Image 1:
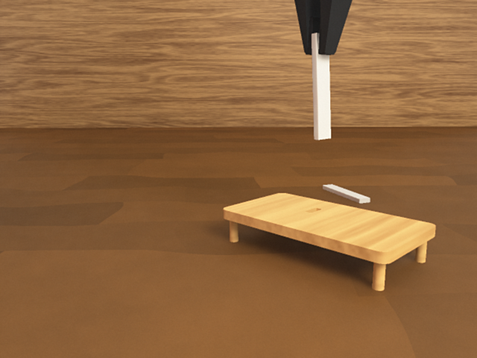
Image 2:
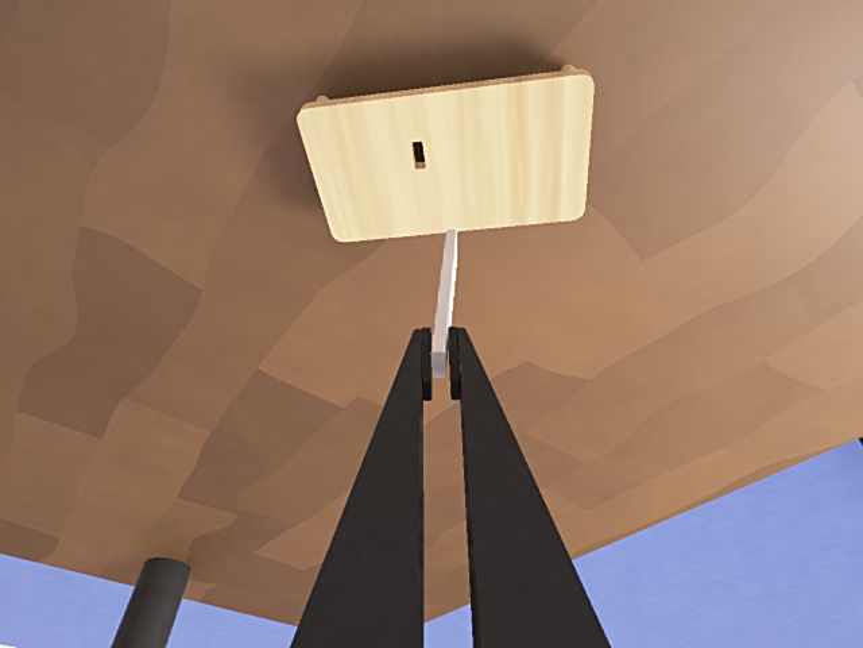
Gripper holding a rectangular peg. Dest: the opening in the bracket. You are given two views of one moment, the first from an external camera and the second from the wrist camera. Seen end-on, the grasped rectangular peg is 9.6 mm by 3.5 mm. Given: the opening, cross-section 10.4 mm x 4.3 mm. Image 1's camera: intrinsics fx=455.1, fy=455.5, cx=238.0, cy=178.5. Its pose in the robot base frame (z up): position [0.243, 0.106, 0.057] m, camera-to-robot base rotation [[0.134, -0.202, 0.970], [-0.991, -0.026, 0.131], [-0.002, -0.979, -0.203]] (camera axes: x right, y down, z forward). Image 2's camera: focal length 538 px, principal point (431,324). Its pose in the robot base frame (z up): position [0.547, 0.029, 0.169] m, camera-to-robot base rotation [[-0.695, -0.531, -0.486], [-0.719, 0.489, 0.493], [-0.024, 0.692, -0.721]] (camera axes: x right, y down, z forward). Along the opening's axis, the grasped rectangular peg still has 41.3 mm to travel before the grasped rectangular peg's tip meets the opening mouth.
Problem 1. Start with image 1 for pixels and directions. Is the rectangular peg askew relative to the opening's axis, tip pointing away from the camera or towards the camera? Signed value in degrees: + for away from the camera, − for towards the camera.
-2

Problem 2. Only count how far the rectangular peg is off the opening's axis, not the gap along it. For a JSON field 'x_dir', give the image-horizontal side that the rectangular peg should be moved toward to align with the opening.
left

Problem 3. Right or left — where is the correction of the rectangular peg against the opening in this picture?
Left

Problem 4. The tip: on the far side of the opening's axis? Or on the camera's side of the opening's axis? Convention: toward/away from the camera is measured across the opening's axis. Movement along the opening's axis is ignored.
Camera's side

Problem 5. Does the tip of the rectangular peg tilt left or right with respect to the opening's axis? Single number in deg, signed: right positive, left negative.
3

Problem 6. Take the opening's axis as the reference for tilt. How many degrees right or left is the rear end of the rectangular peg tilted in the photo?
3° left.

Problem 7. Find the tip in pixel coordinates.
(322,138)

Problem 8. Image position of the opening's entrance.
(313,210)

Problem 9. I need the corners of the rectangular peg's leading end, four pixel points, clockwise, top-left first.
(313,139), (325,137), (331,138), (318,139)

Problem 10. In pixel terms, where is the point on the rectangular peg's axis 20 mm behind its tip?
(321,98)

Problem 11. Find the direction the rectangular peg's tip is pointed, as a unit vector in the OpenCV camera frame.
[0.05, 0.99, 0.16]

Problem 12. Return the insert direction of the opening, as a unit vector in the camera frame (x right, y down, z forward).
[0.00, 0.98, 0.20]

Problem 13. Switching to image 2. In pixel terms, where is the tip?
(451,242)

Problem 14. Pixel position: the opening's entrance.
(418,155)

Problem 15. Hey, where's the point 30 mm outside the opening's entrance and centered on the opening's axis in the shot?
(414,199)

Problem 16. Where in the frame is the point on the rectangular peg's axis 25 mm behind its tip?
(446,295)

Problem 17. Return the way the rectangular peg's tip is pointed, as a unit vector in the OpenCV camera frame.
[0.09, -0.70, 0.71]

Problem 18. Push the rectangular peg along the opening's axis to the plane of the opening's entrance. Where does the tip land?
(451,177)

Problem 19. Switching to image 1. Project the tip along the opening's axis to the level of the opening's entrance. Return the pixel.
(319,217)
